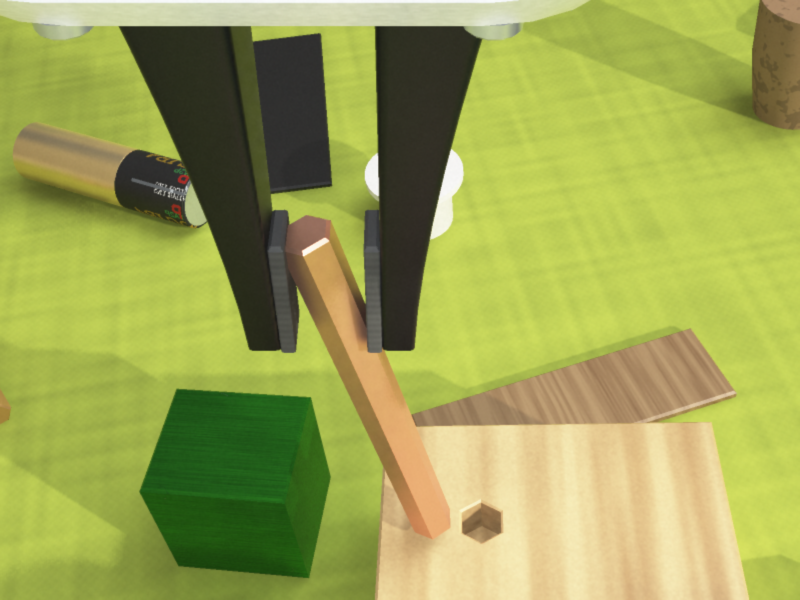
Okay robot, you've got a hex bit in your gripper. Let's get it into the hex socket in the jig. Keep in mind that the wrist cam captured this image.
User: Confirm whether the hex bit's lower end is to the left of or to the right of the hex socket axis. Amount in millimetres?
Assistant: 8.9 mm left
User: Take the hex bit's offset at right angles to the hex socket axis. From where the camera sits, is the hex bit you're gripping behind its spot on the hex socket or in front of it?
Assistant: In front
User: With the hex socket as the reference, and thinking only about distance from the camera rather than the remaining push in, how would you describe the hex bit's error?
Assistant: Closer to the camera than the target
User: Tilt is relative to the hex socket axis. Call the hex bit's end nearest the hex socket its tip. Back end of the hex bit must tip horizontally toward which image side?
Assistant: Right
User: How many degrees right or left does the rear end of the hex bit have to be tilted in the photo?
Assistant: 9° right.
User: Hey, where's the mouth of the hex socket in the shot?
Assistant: (481, 521)
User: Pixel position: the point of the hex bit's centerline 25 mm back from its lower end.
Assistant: (399, 447)
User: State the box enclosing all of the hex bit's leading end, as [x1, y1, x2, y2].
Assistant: [417, 506, 448, 537]
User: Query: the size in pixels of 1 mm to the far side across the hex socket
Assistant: 4.8
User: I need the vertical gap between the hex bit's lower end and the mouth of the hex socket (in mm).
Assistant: 2.6
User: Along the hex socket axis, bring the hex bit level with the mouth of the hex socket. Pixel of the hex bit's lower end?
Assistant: (433, 528)
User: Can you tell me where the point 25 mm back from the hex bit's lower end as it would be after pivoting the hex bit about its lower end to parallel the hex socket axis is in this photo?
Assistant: (424, 445)
